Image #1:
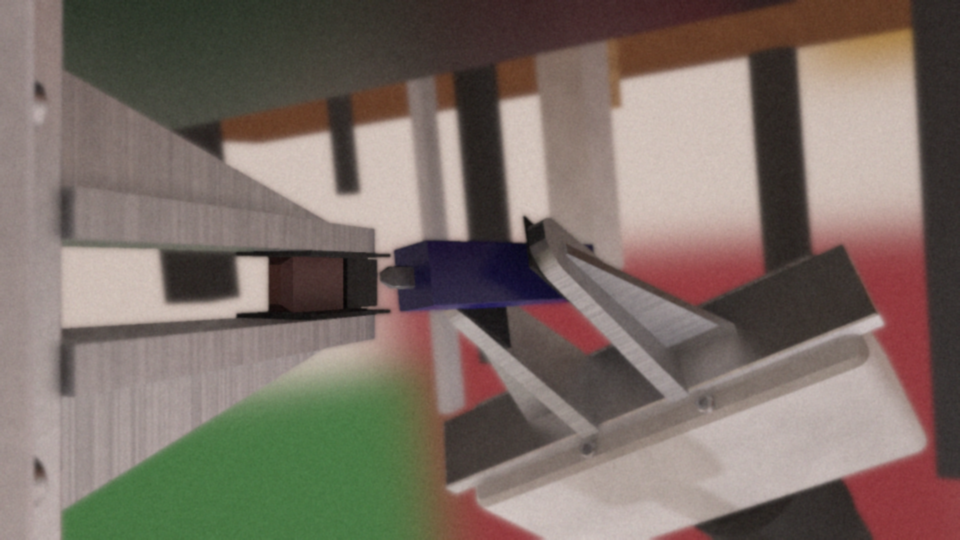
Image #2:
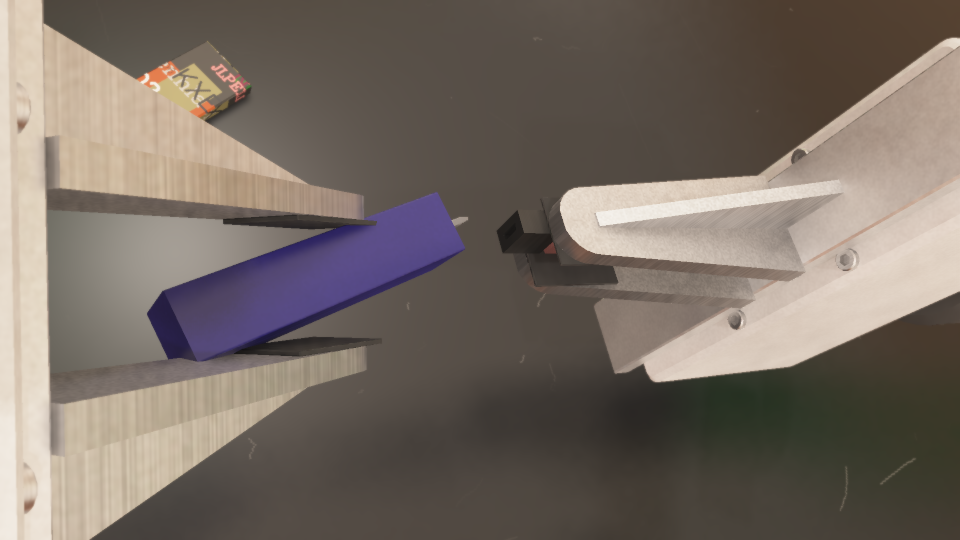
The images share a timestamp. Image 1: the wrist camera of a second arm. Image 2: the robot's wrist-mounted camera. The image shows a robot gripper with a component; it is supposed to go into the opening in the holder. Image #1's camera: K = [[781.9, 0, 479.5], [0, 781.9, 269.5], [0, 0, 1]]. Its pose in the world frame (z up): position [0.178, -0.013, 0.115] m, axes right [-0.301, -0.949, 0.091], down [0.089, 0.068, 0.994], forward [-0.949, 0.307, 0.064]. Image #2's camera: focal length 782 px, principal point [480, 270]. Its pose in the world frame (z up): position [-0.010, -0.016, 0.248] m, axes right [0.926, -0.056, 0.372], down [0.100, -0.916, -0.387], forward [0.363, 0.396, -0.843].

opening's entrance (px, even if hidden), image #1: [366, 282]
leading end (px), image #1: [379, 277]
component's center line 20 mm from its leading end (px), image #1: [458, 275]
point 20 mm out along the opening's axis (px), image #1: [424, 281]
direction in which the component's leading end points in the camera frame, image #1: [-0.74, 0.01, -0.67]
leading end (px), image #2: [465, 219]
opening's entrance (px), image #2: [509, 231]
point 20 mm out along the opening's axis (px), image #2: [417, 230]
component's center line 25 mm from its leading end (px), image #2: [358, 262]
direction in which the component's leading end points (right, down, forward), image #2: [0.73, -0.33, 0.60]
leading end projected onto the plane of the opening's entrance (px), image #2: [503, 220]
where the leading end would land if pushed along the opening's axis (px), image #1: [352, 277]
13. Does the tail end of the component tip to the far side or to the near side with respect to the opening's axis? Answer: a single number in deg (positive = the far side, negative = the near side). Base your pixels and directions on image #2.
-9.9
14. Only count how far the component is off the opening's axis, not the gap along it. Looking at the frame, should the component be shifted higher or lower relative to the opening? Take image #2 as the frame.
Lower
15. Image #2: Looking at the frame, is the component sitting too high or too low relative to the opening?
Too high
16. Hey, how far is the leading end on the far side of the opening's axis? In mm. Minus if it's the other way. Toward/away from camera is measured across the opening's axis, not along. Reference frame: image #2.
2
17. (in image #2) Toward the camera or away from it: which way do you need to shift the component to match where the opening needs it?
Toward
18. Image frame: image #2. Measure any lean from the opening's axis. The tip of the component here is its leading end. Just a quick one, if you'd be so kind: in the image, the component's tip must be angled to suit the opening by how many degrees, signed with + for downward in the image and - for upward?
+18.1°
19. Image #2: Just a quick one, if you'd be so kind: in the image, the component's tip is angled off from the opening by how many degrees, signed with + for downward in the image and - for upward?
-18.1°
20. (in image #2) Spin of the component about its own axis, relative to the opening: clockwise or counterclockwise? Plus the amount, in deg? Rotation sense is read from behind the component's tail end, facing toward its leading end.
8.9 degrees clockwise
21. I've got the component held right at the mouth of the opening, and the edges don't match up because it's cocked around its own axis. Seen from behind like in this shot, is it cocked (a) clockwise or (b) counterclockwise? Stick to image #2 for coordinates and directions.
a
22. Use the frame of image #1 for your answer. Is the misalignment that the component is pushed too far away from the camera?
Yes
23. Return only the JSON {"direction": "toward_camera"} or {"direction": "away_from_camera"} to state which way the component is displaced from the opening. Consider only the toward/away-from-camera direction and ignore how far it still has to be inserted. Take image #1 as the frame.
{"direction": "away_from_camera"}
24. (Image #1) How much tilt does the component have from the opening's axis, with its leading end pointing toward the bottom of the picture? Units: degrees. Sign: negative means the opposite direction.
0.2
